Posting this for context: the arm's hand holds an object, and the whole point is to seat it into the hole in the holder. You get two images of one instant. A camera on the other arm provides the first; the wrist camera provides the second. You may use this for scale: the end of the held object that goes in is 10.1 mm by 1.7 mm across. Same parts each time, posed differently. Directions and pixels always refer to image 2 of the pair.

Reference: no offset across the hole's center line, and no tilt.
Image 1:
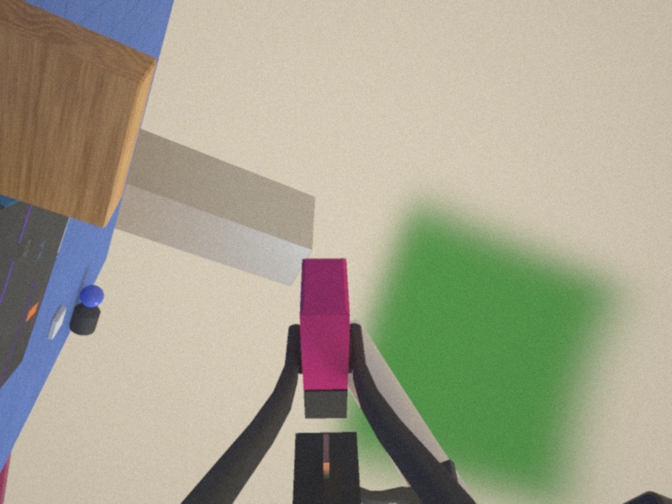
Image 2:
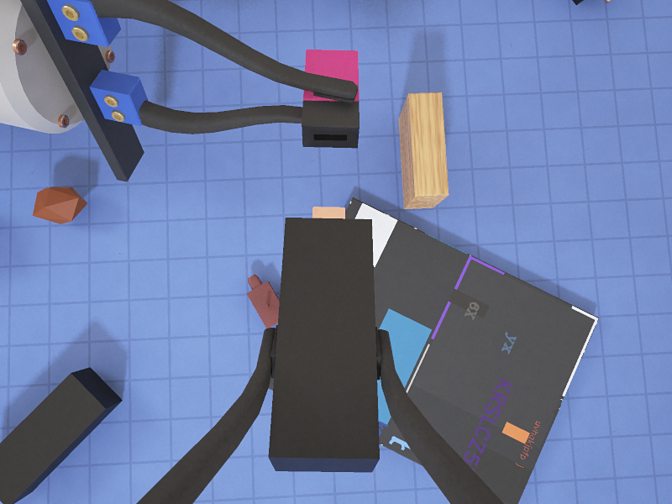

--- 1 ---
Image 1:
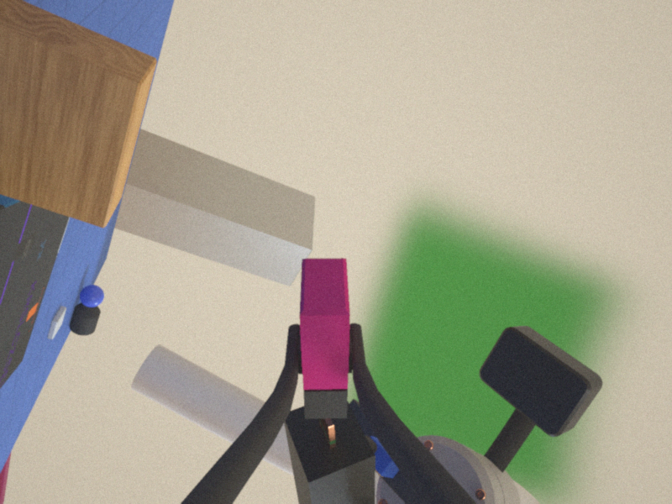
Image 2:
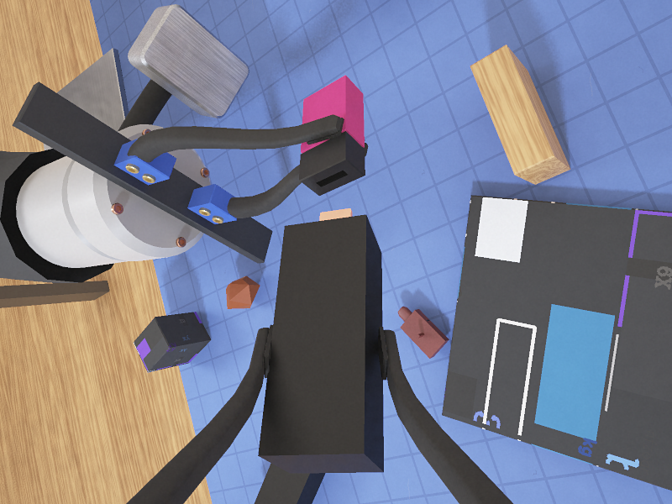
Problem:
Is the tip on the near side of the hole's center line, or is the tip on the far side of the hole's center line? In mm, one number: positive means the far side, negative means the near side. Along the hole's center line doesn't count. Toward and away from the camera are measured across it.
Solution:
-0.9
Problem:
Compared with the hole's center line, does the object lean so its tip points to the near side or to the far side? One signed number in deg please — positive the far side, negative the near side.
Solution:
+2.3

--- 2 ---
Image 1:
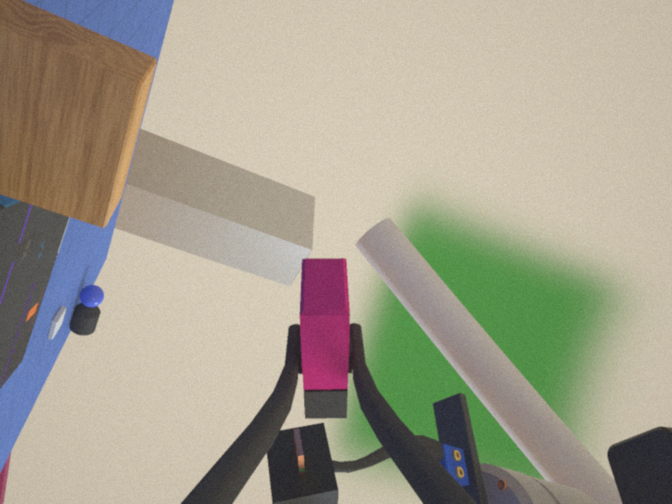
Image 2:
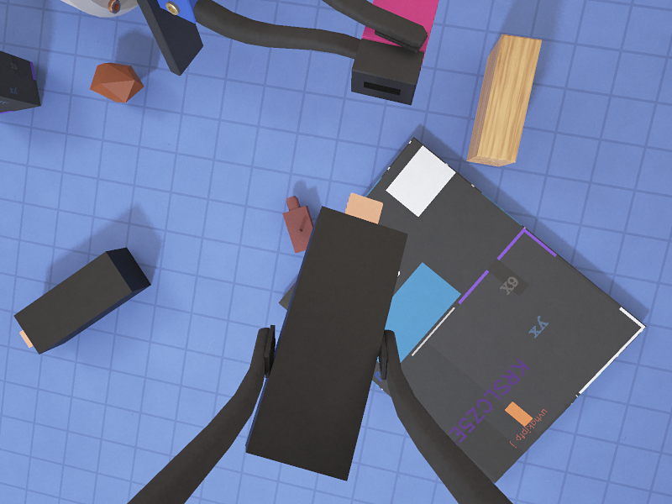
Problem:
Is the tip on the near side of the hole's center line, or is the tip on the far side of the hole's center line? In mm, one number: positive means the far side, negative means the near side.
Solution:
+8.4
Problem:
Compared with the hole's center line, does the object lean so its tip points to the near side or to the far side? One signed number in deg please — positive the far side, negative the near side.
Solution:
0.0

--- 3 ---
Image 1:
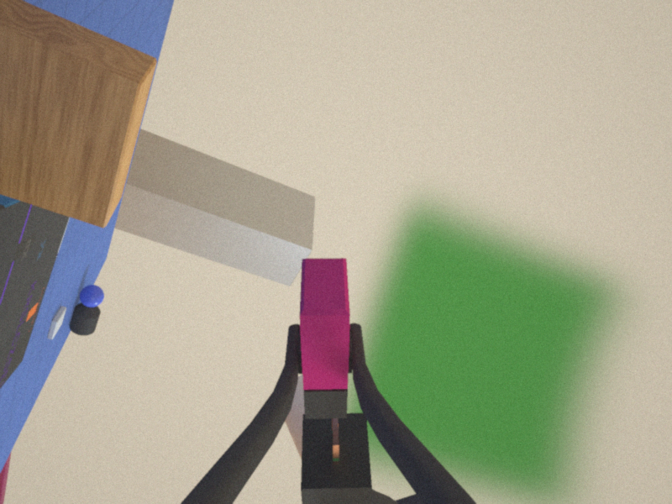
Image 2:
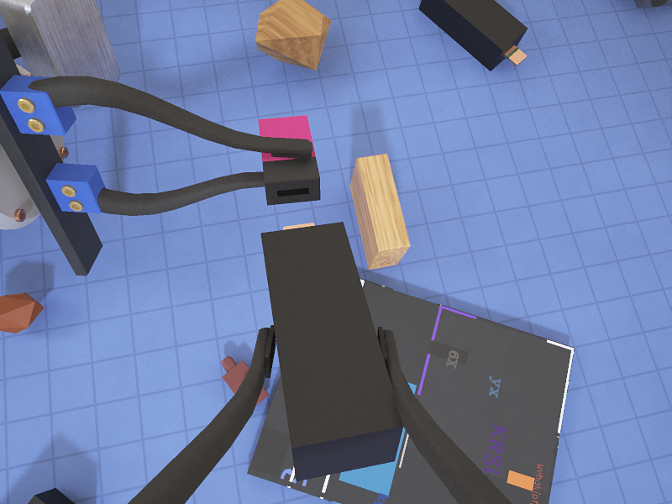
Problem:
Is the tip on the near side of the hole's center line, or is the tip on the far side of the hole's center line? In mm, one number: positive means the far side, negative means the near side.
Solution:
-2.8
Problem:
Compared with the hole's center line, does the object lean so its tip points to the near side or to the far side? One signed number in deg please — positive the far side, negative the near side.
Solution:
0.0

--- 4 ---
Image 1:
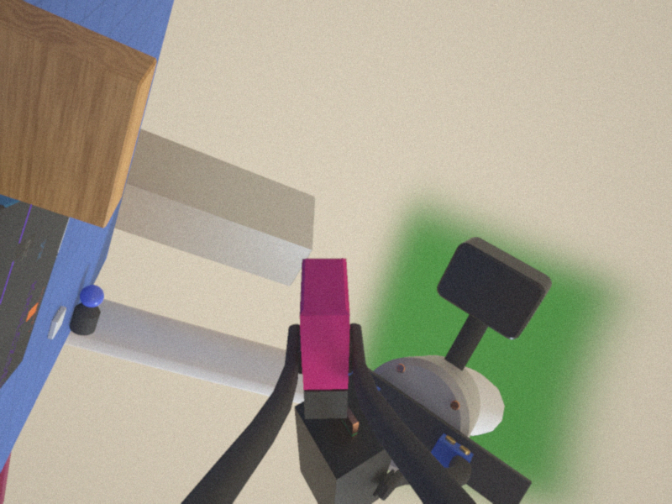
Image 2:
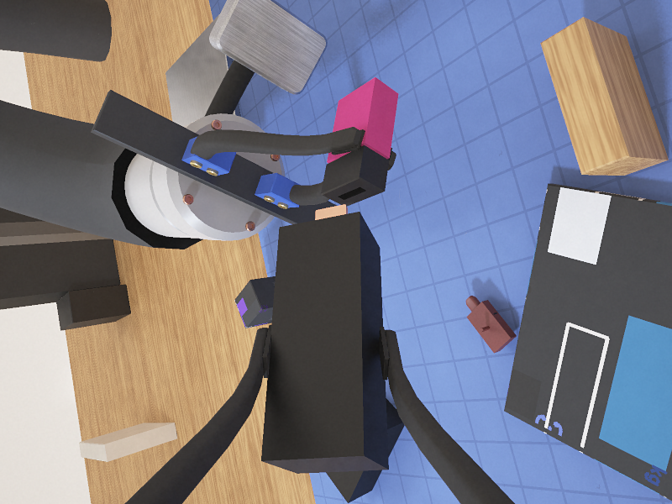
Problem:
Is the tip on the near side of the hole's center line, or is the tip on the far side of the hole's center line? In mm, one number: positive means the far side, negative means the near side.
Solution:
-2.3
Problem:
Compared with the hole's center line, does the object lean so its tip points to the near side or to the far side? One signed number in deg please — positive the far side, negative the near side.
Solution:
+9.8

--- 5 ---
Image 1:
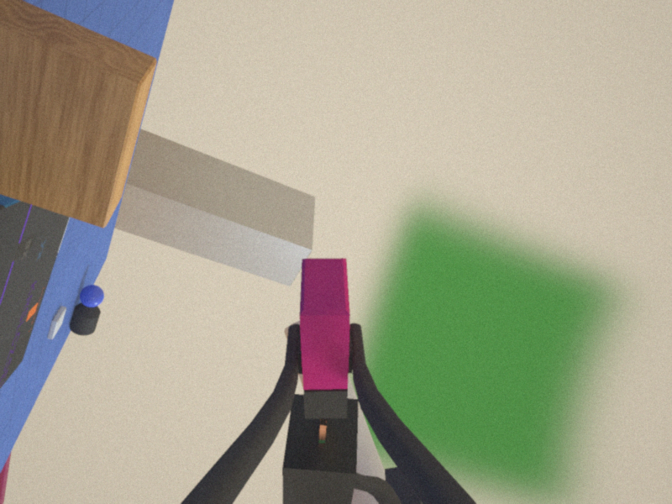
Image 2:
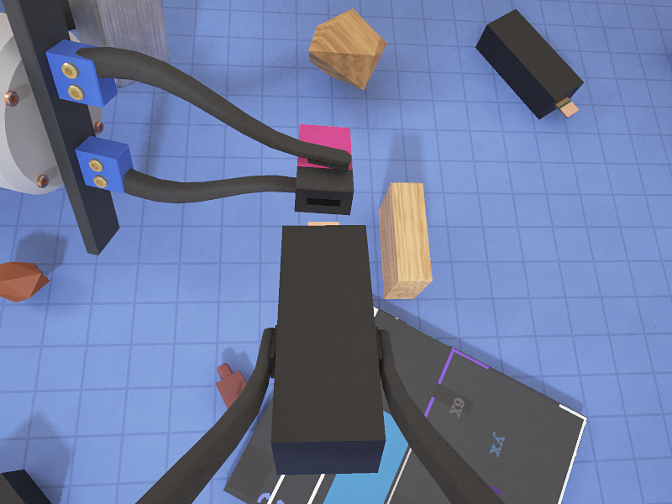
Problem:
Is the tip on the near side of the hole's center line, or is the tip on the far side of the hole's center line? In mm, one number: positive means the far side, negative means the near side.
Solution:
+0.4
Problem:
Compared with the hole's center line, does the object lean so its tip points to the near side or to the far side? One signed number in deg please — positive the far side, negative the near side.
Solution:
-3.2
